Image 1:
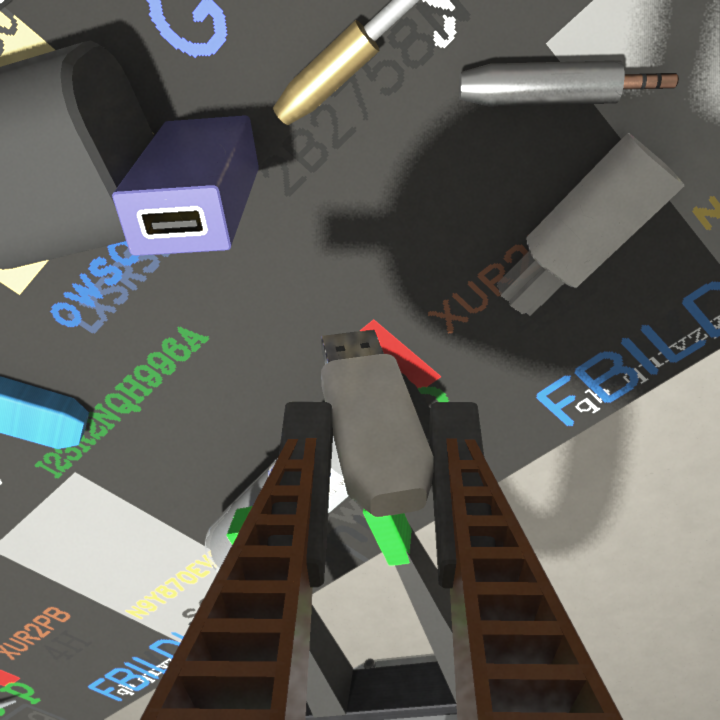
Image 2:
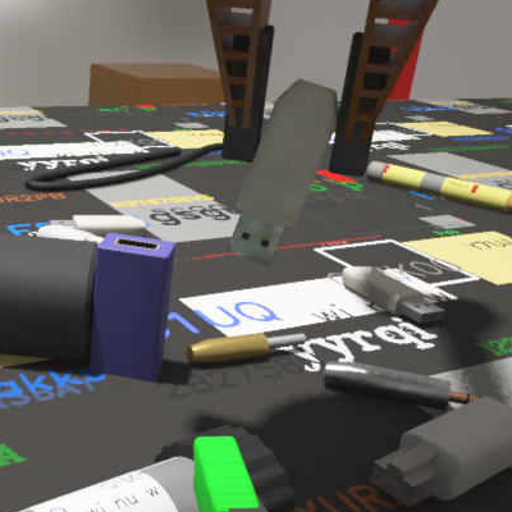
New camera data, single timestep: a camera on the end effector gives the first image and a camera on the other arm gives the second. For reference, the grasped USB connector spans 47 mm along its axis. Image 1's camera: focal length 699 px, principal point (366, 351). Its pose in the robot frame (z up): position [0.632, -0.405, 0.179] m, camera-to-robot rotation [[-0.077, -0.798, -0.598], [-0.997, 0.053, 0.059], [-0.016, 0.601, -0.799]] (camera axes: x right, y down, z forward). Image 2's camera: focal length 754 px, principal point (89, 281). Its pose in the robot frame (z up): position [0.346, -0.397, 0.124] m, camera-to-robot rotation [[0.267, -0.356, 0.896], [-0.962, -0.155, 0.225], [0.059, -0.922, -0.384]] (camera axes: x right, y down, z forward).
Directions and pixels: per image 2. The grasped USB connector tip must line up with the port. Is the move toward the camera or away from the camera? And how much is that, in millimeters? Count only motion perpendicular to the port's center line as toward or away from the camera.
Away, 29.5 mm

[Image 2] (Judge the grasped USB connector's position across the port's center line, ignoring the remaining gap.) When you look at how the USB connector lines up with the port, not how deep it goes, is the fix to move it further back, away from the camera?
Yes
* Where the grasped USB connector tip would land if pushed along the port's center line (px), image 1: (349, 313)
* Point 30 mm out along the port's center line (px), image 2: (145, 150)

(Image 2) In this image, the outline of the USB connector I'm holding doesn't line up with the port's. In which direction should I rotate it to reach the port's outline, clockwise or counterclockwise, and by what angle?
Counterclockwise, 4°.

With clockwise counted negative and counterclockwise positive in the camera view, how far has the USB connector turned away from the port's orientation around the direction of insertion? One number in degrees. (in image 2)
-4°

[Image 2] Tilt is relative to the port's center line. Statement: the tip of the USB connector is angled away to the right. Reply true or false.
false

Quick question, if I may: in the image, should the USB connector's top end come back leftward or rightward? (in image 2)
It should come back 12° leftward.
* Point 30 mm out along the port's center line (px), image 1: (132, 298)
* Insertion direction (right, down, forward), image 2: [-0.06, 0.92, 0.38]
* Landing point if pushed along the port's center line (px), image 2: (243, 291)
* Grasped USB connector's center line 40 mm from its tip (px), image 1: (389, 471)

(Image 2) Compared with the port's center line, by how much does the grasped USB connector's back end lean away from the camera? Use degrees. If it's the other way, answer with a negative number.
-2

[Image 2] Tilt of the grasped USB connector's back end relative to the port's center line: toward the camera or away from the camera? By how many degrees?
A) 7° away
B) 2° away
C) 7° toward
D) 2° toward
D
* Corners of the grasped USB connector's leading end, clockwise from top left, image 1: (320, 335), (374, 328), (375, 344), (321, 351)
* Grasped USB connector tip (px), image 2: (248, 256)
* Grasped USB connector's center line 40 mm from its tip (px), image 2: (305, 113)
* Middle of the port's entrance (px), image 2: (137, 244)

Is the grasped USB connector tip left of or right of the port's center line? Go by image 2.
Right

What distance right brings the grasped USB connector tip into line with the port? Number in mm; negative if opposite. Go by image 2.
-32.5
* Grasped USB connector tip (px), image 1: (348, 340)
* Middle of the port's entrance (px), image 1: (172, 222)
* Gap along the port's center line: 10.5 mm

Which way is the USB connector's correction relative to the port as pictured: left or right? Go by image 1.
Left
